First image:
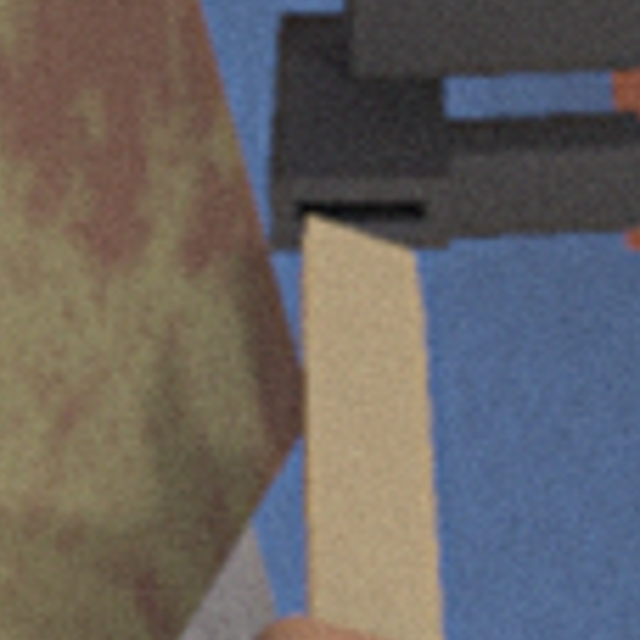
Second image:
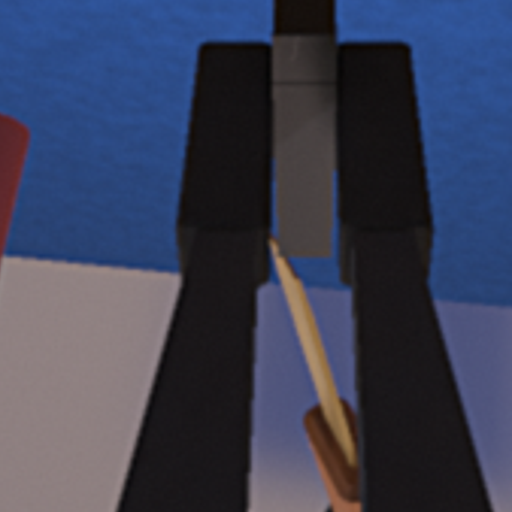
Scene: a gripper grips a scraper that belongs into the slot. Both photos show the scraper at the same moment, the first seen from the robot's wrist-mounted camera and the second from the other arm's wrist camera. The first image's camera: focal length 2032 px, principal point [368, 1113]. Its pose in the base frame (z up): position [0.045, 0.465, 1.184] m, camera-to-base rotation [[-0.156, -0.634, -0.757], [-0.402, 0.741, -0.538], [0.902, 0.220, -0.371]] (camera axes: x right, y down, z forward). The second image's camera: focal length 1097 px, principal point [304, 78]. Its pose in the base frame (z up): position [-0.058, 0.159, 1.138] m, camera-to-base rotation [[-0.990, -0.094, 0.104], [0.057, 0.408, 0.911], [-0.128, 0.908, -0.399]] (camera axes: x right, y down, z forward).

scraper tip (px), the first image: [360, 237]
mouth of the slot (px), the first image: [359, 215]
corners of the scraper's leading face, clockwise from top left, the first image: [308, 215], [413, 252], [410, 257], [305, 221]
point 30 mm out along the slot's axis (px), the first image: [359, 387]
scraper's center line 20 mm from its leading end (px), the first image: [366, 394]
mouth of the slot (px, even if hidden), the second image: [304, 208]
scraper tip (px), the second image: [283, 256]
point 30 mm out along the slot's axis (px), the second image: [304, 338]
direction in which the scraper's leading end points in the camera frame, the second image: [-0.19, -0.74, -0.64]
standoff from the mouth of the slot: 0.0100 m
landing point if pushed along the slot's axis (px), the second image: [282, 209]
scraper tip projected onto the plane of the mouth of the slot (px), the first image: [360, 184]

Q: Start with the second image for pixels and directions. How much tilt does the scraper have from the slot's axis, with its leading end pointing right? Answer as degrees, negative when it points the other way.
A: -11.0

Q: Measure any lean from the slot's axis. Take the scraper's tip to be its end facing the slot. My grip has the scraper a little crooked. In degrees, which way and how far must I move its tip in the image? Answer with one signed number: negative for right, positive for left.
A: -11.0°

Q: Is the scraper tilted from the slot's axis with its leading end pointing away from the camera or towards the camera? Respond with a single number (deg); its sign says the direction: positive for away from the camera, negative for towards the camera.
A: 1.4

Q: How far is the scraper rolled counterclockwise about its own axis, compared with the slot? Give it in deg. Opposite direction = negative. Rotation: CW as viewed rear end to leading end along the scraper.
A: -23.9

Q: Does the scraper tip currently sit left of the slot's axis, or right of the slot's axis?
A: left

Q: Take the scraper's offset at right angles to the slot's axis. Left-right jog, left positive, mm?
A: -3.0 mm

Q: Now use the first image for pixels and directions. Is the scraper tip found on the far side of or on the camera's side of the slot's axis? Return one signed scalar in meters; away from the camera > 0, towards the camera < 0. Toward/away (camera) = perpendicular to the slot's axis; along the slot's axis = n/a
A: -0.0030

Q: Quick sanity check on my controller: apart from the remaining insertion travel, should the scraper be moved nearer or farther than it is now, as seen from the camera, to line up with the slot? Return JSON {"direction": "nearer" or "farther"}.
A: {"direction": "farther"}
